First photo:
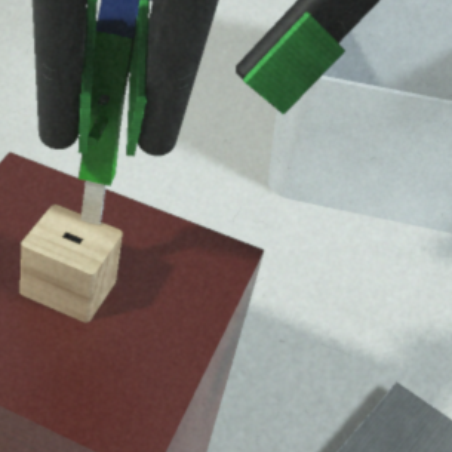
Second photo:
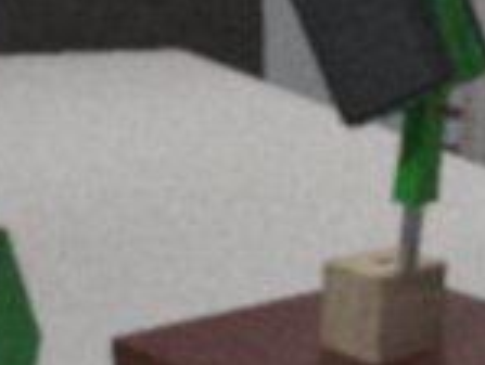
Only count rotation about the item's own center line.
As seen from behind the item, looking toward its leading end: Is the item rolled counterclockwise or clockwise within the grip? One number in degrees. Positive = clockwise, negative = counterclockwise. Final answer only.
+13

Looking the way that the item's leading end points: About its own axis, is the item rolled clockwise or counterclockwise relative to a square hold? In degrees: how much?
clockwise, 13°
